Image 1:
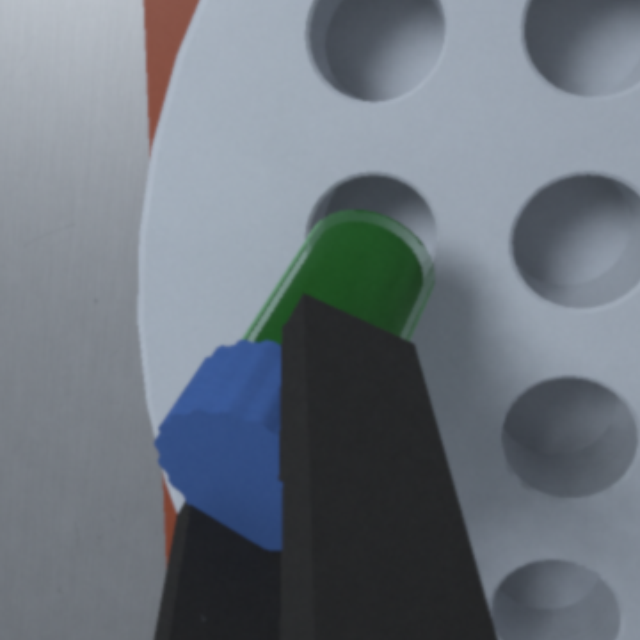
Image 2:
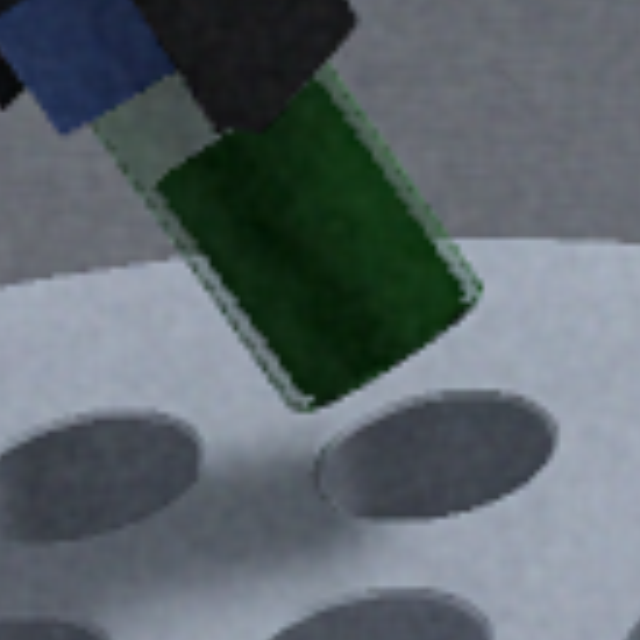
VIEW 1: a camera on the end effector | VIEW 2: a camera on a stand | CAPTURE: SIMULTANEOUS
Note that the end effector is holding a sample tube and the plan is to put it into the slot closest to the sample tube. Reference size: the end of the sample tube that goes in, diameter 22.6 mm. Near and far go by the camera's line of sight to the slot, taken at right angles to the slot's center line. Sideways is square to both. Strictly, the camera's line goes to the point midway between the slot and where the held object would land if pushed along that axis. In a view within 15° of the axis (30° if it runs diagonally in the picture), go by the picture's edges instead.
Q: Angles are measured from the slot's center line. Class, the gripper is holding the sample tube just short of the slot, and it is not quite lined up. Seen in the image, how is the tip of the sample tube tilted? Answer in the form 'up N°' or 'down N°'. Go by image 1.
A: up 28°
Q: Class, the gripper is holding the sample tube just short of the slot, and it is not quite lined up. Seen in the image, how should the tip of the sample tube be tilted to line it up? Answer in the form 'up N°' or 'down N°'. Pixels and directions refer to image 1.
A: down 28°
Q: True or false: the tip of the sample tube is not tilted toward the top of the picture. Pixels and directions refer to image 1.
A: False
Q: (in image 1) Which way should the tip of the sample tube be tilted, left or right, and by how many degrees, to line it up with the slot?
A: Left, 14 degrees
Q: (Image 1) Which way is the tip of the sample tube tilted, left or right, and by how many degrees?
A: Right, 14 degrees
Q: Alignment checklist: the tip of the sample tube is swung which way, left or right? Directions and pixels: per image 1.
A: right
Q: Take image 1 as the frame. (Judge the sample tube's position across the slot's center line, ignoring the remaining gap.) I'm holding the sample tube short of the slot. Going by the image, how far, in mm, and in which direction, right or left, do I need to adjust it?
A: 0.8 mm, left
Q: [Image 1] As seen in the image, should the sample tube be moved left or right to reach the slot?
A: Left
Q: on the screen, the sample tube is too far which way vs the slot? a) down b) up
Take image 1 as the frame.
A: a
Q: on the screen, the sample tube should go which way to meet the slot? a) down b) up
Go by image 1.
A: b
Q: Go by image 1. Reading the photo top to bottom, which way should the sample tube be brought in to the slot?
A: Toward the top
